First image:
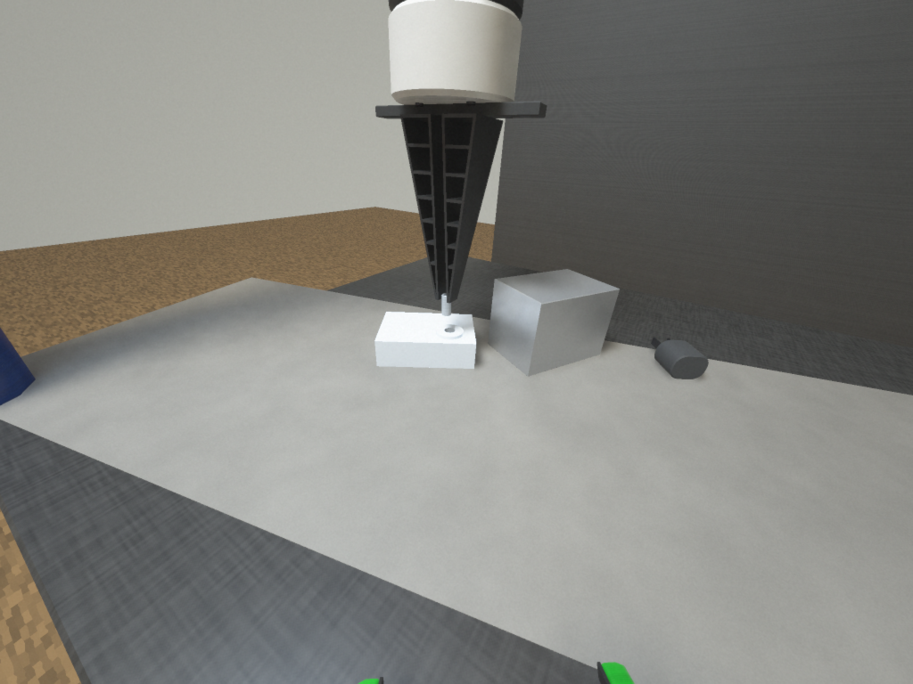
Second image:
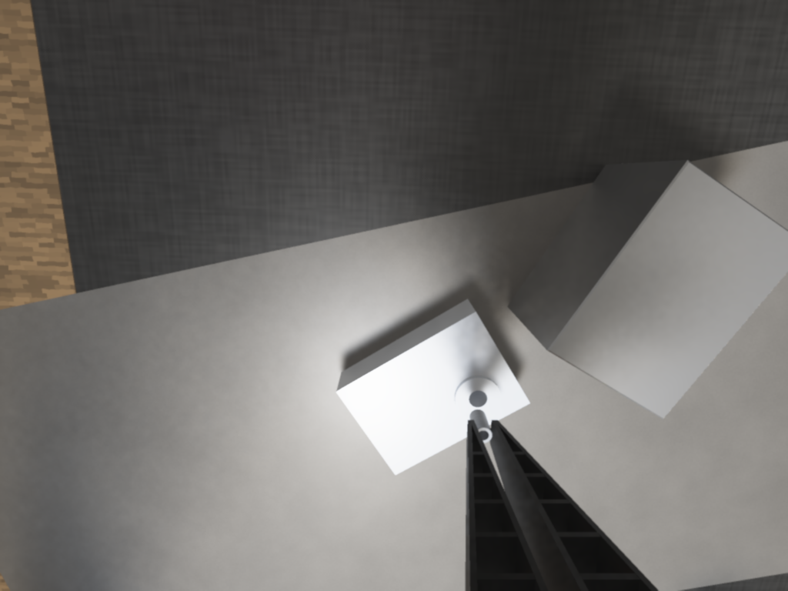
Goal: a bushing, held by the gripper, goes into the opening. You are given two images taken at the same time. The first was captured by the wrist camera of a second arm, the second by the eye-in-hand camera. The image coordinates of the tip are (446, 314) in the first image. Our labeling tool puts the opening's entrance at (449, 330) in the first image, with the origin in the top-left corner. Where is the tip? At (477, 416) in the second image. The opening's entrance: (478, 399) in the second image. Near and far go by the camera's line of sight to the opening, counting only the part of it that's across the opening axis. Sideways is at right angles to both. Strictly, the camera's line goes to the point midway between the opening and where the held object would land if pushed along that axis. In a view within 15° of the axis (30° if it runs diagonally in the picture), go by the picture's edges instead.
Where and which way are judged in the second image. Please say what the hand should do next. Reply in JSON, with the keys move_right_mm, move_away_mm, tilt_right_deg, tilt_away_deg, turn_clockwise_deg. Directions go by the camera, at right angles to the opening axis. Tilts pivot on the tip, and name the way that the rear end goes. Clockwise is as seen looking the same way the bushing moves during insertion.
{"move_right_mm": 3.1, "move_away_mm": -0.4, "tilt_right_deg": 2, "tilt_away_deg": 2, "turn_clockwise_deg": 0}

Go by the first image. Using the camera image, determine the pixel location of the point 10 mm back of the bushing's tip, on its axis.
(446, 302)

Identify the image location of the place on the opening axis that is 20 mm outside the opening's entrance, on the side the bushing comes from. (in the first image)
(450, 306)

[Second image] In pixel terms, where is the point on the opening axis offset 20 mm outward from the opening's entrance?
(486, 421)

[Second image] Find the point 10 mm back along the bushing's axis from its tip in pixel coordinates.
(481, 428)

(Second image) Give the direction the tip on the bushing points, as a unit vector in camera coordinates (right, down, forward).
[0.04, -0.24, 0.97]

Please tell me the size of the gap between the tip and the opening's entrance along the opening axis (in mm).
13.6

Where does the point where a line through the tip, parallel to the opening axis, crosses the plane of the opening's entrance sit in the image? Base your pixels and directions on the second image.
(472, 401)

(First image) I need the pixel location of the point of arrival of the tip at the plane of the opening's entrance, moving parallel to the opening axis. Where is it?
(445, 330)
